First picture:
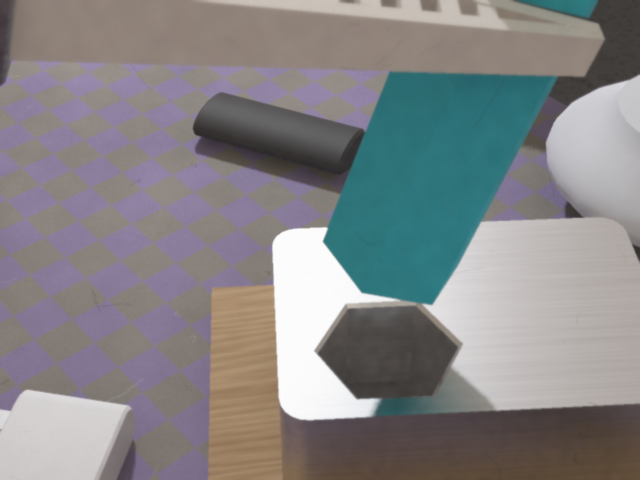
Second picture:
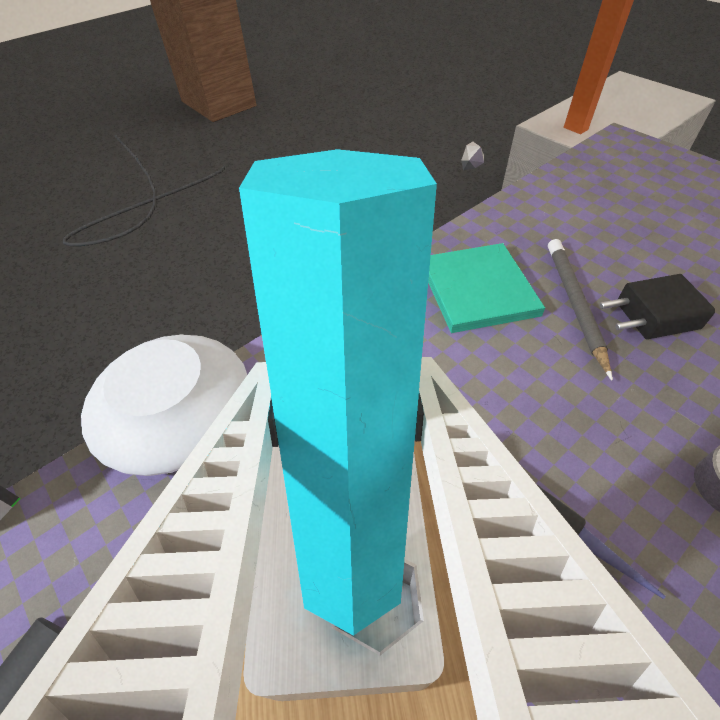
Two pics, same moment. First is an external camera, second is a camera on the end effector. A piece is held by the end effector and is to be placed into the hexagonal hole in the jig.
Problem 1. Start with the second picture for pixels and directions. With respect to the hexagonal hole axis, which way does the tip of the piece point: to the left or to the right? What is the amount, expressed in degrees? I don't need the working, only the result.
left, 1.3 degrees

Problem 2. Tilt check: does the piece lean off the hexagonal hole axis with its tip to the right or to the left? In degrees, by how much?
left, 1.3 degrees

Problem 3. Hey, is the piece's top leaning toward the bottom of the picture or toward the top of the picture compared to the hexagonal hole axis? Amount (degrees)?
up, 16.2 degrees

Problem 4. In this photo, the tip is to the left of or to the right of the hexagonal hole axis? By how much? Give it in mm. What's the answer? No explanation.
left, 7 mm

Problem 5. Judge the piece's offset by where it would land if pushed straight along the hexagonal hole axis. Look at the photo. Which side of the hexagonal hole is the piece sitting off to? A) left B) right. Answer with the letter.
A
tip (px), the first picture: [390, 254]
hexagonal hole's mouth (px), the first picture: [388, 347]
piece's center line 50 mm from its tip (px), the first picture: [470, 82]
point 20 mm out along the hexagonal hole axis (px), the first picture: [392, 288]
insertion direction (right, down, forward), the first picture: [0.00, 0.75, 0.66]
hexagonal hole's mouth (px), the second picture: [375, 595]
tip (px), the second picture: [351, 578]
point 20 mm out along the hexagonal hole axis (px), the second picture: [375, 581]
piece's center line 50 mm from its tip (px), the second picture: [348, 472]
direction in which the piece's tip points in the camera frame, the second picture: [0.01, 0.81, 0.58]
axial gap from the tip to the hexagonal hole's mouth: 24 mm
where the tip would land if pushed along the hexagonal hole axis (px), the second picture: [354, 595]
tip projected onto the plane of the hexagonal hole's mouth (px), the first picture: [386, 325]
